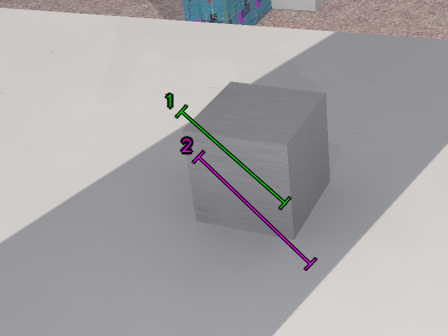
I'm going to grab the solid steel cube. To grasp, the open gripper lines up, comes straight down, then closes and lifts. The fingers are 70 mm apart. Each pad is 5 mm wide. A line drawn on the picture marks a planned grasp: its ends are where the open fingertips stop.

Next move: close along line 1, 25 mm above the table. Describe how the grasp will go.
It slips out as the fingers close.
